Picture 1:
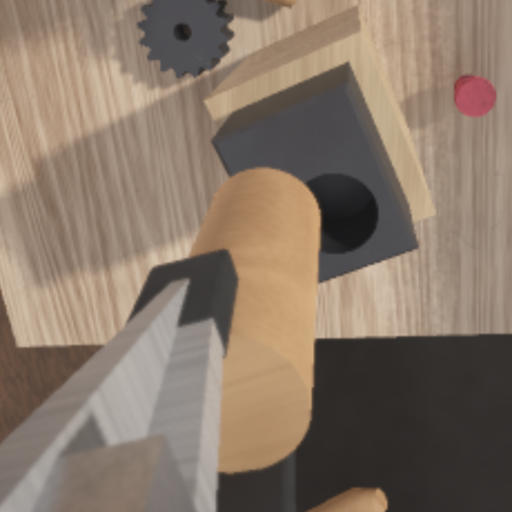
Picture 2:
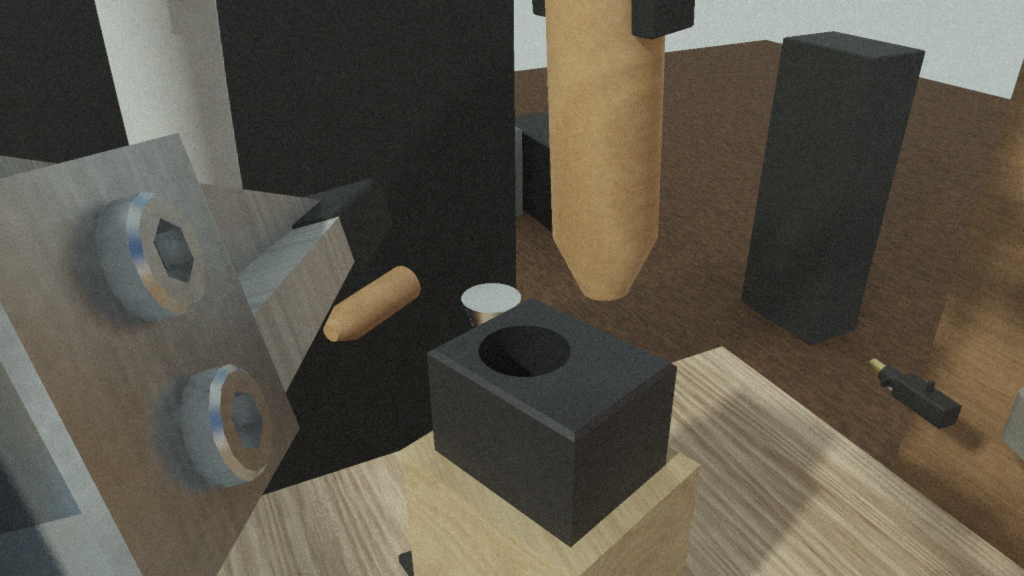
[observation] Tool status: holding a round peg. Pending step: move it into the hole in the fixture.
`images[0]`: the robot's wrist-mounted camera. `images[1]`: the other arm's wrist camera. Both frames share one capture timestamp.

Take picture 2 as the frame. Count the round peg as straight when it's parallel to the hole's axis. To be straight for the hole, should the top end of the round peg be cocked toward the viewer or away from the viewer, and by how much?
Toward the viewer, 2°

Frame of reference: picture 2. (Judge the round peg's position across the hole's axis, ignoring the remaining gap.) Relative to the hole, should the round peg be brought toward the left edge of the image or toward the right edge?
It should be brought toward the left edge.

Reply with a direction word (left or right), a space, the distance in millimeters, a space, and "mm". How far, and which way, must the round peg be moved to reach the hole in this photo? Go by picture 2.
left 23.6 mm

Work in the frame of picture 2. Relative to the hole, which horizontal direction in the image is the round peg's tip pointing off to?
Right

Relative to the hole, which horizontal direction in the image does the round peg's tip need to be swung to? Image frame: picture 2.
Left

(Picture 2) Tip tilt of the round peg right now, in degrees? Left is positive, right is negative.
-3°

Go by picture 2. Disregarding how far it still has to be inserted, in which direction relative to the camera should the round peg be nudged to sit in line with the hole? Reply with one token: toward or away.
away

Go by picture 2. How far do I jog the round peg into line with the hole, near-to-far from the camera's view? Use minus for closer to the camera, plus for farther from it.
+8.5 mm

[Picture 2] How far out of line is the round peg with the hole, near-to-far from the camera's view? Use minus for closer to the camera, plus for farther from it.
-8.5 mm
